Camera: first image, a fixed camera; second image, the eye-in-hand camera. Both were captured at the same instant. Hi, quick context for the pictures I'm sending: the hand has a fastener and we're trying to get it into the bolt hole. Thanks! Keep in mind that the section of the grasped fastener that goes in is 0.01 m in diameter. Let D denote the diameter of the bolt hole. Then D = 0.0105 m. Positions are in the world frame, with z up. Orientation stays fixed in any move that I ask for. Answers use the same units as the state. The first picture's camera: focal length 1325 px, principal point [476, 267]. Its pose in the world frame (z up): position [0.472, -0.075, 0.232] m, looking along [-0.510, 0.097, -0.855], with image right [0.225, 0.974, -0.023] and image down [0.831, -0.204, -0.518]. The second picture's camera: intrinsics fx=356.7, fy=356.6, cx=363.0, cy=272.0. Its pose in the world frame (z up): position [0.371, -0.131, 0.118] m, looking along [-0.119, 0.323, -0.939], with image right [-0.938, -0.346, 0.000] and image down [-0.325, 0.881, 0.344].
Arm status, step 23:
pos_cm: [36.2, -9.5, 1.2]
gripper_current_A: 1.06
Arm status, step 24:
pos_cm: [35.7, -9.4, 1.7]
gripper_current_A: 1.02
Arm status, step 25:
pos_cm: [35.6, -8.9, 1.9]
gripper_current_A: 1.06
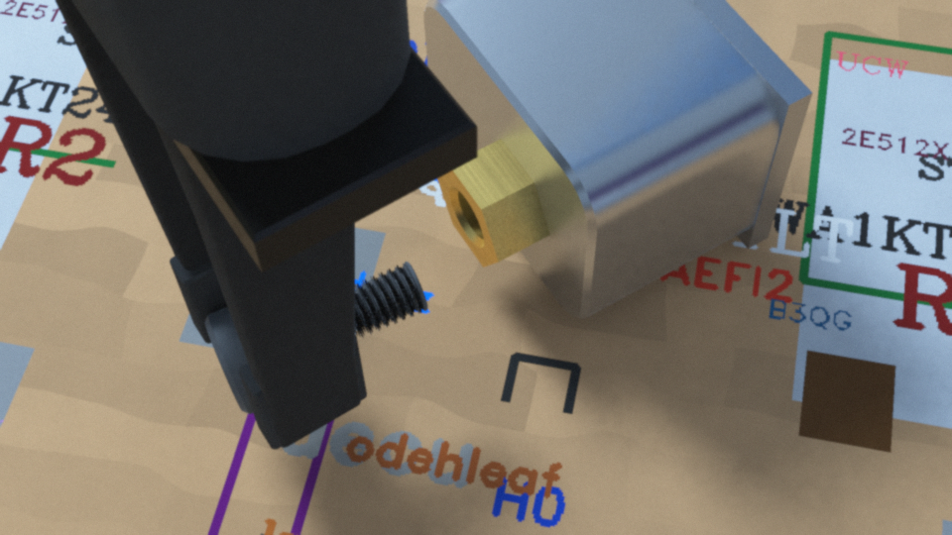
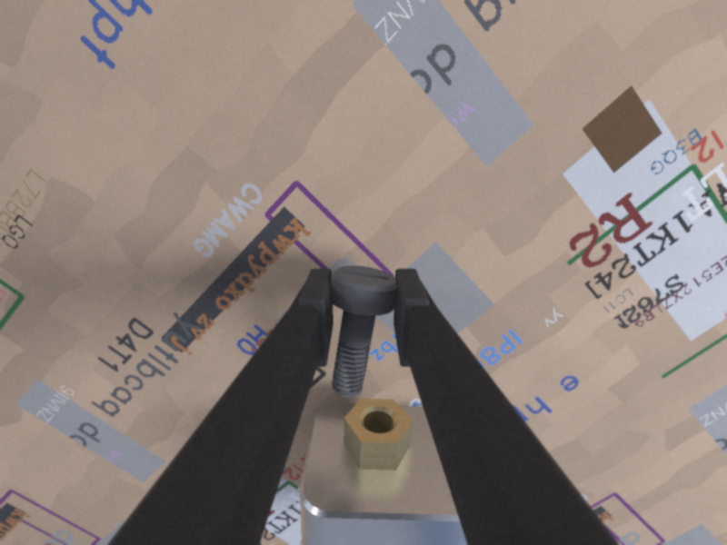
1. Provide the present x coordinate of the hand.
35.6 cm

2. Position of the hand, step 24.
[35.7, -9.4, 1.7]

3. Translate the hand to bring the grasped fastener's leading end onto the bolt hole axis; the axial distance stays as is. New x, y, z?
[34.5, -9.2, 1.4]
